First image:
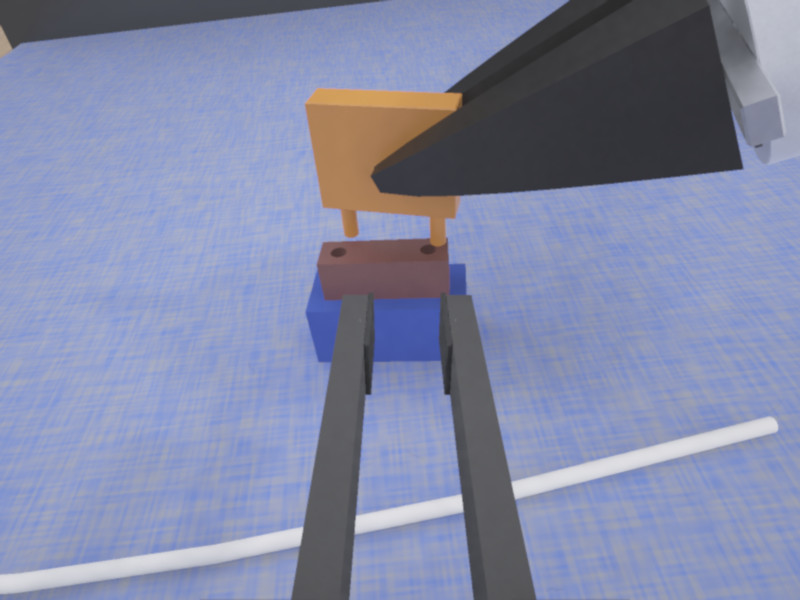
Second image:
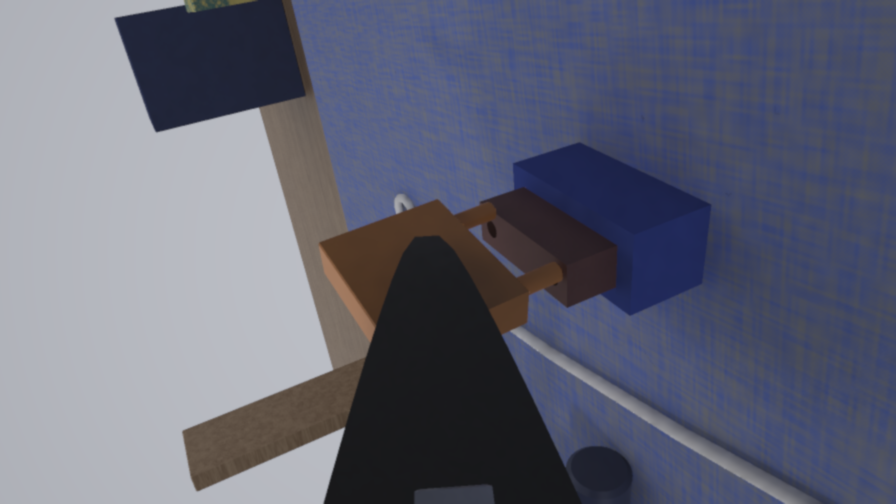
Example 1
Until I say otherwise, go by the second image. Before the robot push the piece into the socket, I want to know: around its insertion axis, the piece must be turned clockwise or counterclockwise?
Counterclockwise
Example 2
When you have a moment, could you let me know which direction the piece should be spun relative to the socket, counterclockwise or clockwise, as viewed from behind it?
Counterclockwise
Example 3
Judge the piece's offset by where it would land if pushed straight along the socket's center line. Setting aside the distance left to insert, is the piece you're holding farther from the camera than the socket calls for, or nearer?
Nearer
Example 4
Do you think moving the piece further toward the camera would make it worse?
Yes
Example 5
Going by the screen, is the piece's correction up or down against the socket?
The correction is down on the screen.
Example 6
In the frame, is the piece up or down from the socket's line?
It's up from the line in the frame.
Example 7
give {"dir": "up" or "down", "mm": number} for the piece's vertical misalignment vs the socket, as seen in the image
{"dir": "up", "mm": 2.9}
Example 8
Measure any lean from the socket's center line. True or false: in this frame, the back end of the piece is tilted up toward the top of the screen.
False
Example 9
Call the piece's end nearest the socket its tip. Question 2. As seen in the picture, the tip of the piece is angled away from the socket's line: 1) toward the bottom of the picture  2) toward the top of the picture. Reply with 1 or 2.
2
